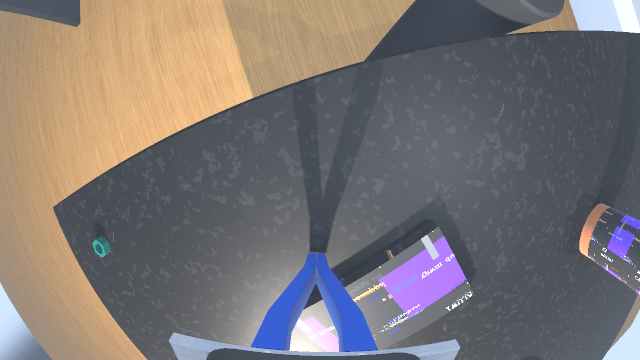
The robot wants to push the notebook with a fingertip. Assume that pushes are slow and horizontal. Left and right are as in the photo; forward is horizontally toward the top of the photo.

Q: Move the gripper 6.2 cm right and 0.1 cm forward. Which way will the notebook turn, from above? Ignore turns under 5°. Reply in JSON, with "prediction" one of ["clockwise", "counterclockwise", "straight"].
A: {"prediction": "clockwise"}
